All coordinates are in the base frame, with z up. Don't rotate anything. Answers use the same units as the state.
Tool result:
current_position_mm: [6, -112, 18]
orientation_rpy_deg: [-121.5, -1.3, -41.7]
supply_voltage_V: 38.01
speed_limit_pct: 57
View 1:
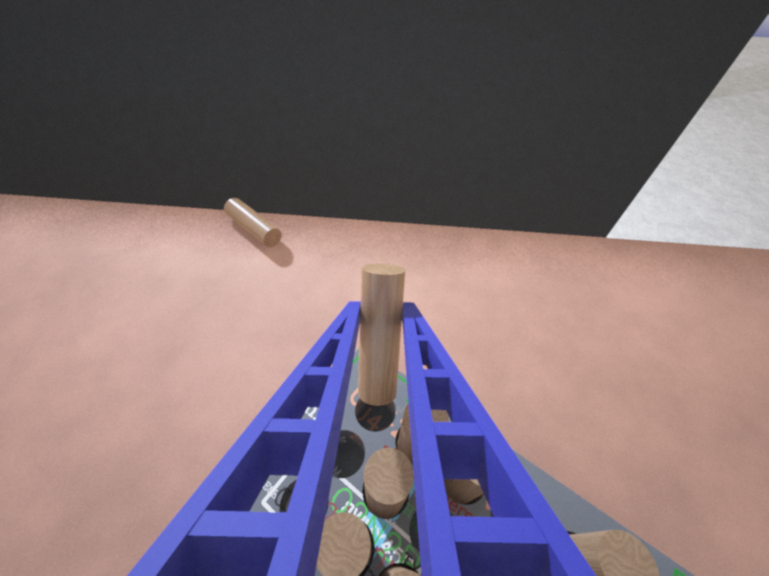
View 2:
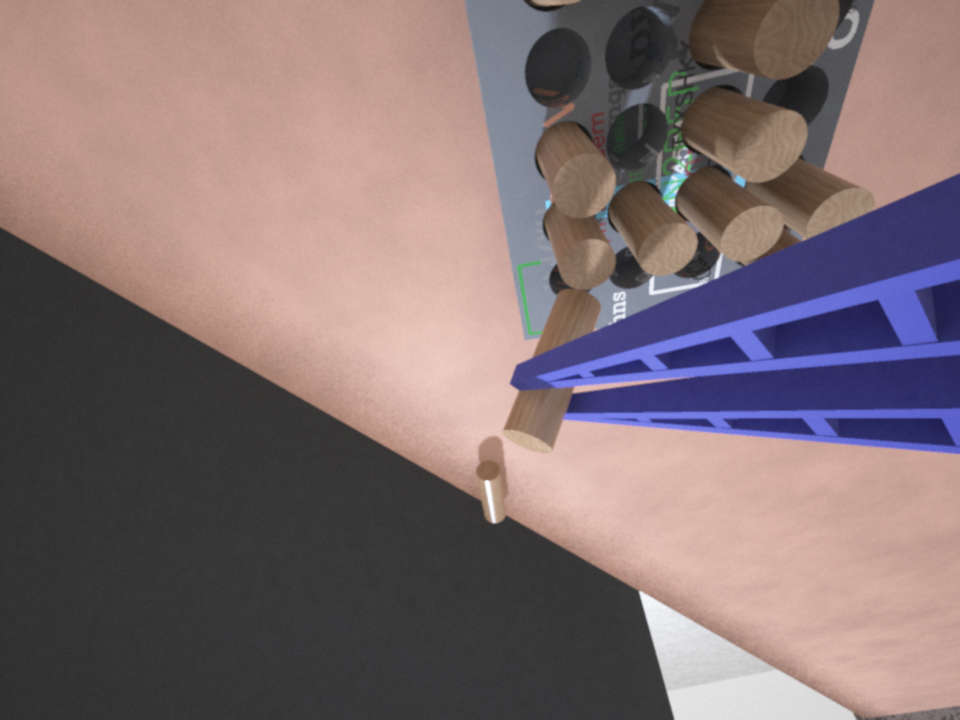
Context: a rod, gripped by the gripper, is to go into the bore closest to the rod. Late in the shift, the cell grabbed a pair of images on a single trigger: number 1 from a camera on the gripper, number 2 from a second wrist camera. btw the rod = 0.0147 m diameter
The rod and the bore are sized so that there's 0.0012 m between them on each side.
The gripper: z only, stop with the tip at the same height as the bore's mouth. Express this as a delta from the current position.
[0, 0, -16]

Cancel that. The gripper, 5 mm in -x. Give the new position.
[1, -112, 18]
